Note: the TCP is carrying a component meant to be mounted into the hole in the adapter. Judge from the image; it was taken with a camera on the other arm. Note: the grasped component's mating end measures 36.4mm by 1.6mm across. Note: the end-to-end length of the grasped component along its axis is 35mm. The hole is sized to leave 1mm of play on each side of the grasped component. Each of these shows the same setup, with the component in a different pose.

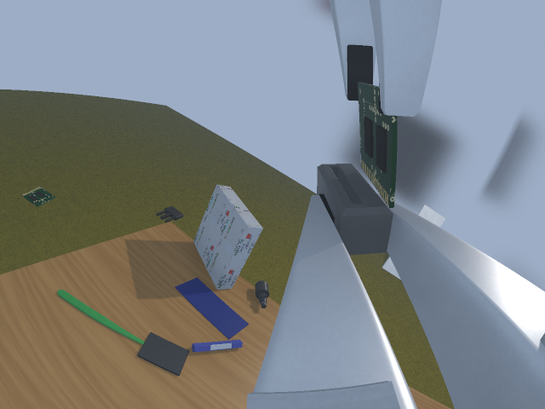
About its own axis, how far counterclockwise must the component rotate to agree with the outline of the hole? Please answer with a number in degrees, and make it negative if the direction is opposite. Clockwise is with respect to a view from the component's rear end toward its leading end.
2.1

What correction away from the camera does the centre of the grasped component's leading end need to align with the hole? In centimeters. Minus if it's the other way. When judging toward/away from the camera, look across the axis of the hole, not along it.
0.25

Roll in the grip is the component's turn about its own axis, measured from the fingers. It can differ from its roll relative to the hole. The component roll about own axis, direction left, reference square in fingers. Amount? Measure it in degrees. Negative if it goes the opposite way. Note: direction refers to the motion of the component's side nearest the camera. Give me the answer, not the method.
0.1

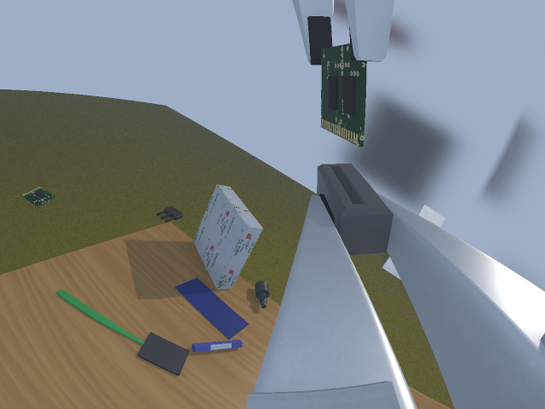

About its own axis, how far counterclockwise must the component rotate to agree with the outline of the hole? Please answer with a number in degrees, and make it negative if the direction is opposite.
-11.1

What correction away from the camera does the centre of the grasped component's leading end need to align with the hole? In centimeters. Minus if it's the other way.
-0.99

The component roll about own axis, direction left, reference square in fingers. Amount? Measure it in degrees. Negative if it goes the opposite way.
0.0

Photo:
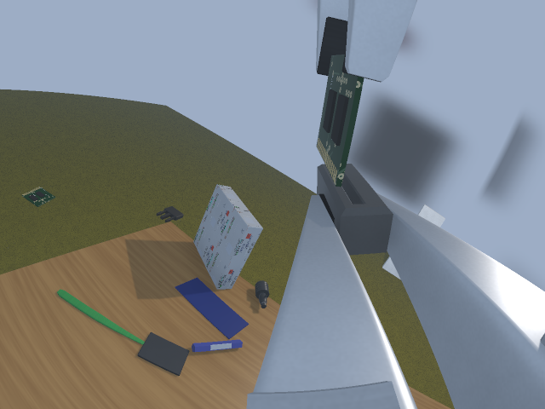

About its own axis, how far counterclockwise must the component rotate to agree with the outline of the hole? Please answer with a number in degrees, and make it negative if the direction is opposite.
0.0

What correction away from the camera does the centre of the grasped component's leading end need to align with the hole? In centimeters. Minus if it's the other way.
1.19

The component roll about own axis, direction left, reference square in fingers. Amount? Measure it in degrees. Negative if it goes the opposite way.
-0.2

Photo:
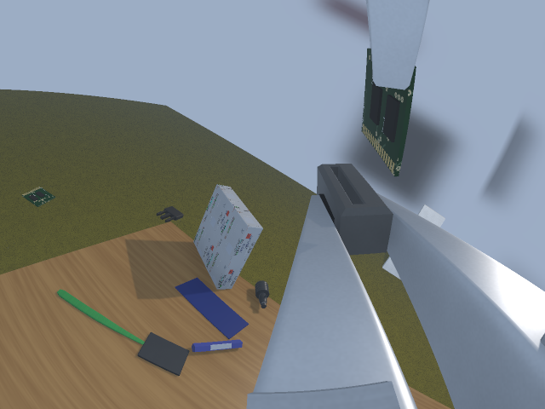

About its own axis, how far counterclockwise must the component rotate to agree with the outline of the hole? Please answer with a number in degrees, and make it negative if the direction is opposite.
-1.0

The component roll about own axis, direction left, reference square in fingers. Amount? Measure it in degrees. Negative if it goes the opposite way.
-19.0

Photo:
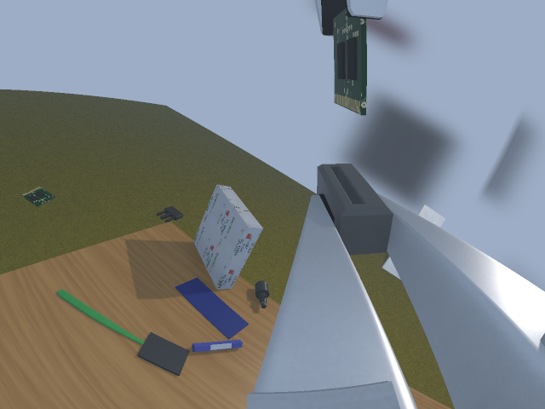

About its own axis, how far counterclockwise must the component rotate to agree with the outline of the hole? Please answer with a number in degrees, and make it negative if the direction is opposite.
0.0

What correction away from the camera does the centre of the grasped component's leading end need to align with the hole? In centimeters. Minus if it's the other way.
0.00

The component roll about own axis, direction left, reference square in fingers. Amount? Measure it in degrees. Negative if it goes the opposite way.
0.0
